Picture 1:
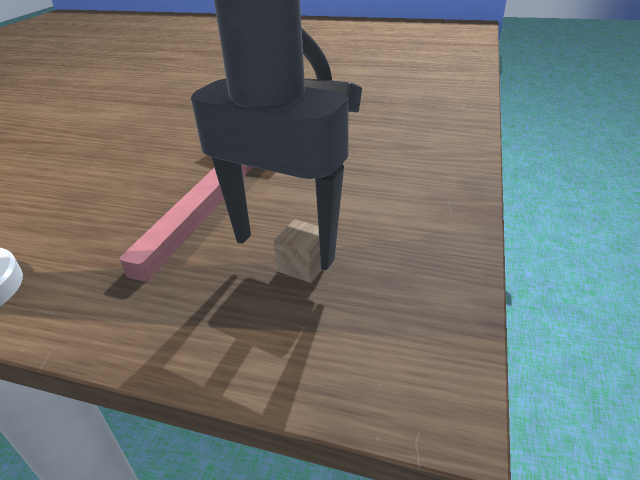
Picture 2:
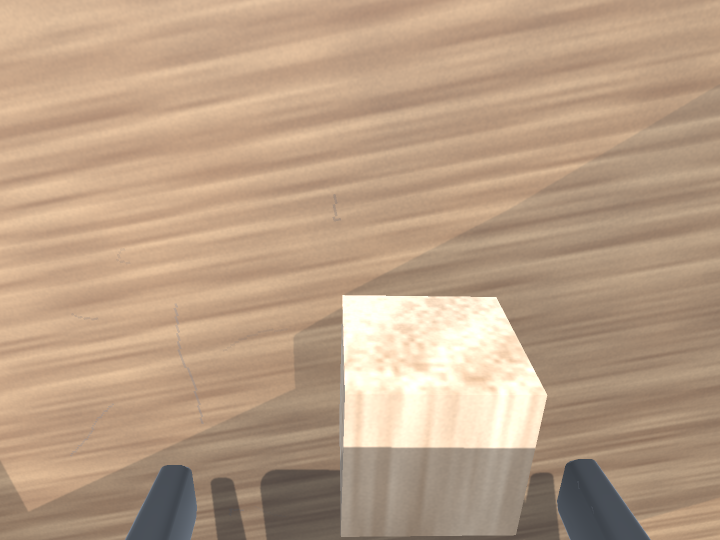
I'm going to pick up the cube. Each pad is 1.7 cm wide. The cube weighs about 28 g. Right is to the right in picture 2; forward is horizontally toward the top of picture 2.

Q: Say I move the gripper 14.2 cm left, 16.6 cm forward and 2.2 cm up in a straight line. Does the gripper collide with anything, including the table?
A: Yes.
